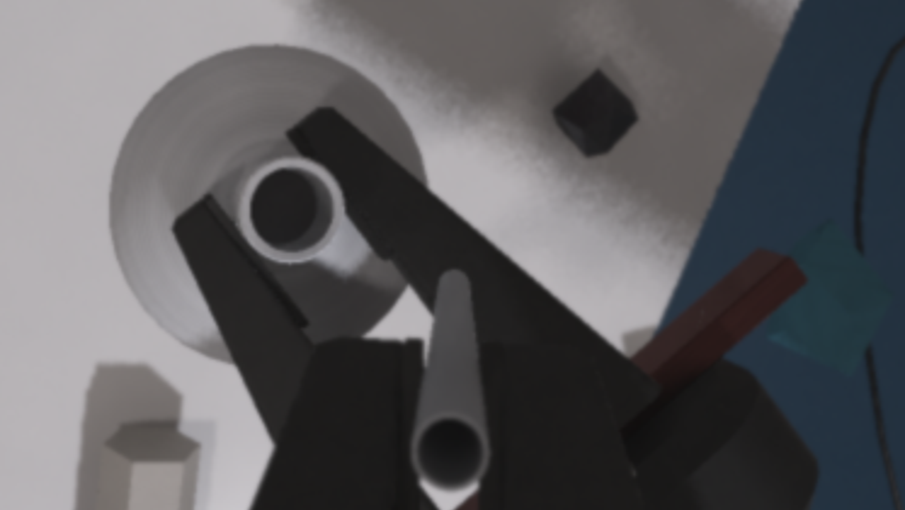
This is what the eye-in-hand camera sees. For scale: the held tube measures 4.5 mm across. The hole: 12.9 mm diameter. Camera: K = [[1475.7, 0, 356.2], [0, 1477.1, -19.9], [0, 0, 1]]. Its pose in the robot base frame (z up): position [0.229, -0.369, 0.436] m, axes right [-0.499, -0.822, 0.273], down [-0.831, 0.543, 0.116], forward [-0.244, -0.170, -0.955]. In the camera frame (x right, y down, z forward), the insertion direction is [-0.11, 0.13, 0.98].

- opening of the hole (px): (291, 209)
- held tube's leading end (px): (454, 285)
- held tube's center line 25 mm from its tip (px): (453, 299)
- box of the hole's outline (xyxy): [249, 166, 334, 252]
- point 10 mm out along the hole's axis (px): (296, 210)
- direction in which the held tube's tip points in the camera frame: [0.07, 0.13, 0.99]
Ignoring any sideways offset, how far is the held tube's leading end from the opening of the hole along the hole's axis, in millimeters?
Unclear when looking along the axis: about 6 to 29 mm. A look from the side would help.
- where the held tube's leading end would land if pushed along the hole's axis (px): (444, 281)
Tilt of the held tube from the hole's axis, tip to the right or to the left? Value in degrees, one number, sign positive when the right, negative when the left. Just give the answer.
+10
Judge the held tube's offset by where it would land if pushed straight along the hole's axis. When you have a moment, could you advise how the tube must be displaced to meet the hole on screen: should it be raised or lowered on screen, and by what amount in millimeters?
Raised, 11 mm
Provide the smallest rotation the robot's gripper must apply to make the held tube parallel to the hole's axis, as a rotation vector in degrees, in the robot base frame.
[8, -6, -3]
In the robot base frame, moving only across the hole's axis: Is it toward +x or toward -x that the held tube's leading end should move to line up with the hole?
+x
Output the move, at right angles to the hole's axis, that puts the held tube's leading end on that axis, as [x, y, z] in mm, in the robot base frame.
[21.1, 13.2, -6.5]
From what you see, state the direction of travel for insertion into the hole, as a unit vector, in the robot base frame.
[-0.30, 0.00, -0.96]
